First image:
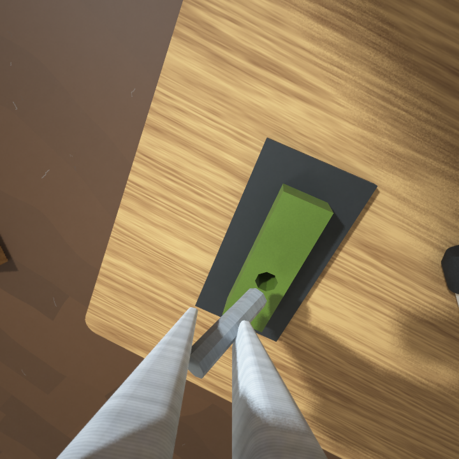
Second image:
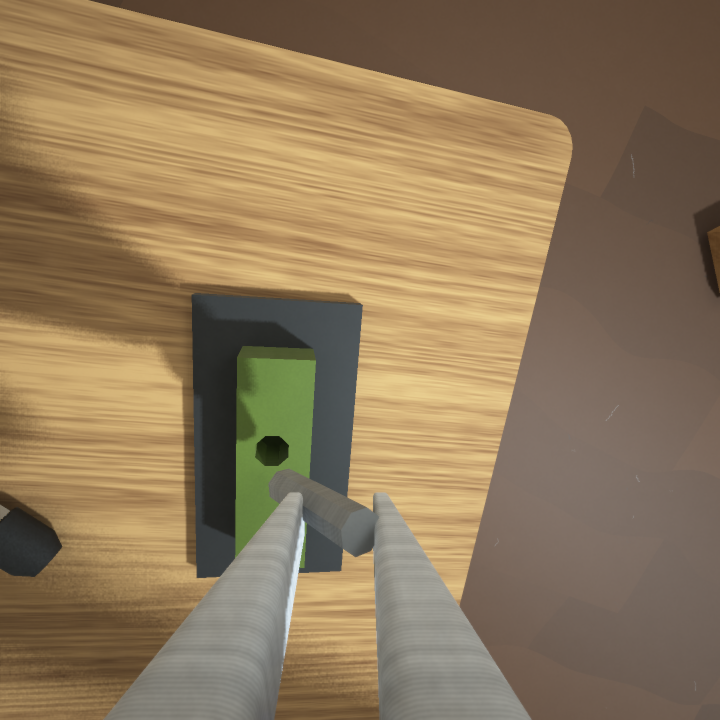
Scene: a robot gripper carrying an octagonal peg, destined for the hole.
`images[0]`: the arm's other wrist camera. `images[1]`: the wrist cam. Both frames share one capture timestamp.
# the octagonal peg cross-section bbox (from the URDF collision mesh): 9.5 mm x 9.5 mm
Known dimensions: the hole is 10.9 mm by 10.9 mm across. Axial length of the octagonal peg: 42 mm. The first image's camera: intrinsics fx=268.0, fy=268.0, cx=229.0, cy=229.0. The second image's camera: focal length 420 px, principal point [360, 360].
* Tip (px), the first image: [257, 297]
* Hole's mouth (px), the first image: [266, 281]
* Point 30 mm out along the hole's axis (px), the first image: [262, 321]
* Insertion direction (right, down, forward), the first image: [0.18, -0.37, 0.91]
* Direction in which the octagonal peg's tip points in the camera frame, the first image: [0.60, -0.40, 0.69]
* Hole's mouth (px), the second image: [272, 451]
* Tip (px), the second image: [284, 485]
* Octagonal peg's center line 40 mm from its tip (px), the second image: [357, 529]
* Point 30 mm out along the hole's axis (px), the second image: [267, 502]
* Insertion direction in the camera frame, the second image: [-0.16, -0.25, 0.96]
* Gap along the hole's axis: 18.6 mm
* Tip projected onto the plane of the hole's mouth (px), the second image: [285, 456]
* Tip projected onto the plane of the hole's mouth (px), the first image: [260, 275]

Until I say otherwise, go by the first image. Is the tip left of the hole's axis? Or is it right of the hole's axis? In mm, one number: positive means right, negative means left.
-3.6

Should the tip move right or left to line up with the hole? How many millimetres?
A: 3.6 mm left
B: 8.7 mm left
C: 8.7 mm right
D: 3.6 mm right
D

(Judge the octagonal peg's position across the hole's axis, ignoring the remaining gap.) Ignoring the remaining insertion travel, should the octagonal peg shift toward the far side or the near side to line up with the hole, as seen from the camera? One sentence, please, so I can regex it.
It should shift toward the far side.

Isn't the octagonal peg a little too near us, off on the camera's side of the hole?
Yes

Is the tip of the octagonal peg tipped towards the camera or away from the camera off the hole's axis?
Towards

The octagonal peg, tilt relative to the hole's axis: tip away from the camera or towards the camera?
Towards

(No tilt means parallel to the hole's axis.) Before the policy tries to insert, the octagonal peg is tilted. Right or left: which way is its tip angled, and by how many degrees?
Right, 26.8 degrees

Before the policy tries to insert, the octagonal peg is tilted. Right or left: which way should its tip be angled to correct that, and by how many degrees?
Left, 26.8 degrees

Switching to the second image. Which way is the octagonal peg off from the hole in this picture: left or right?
right

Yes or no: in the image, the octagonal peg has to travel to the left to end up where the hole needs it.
Yes
